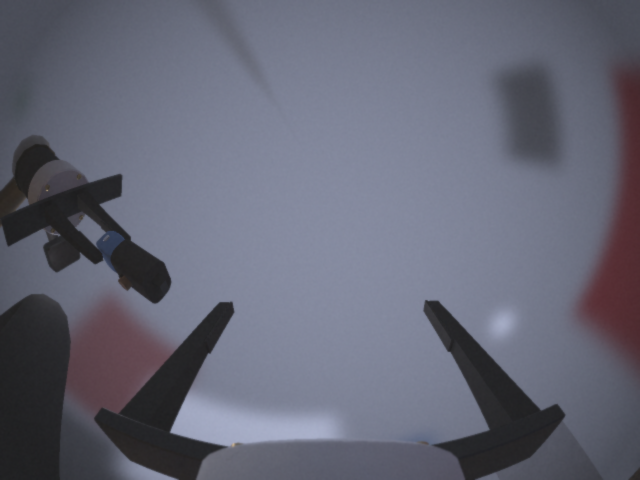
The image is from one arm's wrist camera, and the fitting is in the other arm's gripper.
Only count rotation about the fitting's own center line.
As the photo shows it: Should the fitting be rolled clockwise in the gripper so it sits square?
Yes

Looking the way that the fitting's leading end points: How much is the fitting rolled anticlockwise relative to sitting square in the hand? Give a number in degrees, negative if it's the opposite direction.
-19

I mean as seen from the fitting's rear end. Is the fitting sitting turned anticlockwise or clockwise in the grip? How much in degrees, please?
Clockwise, 19°
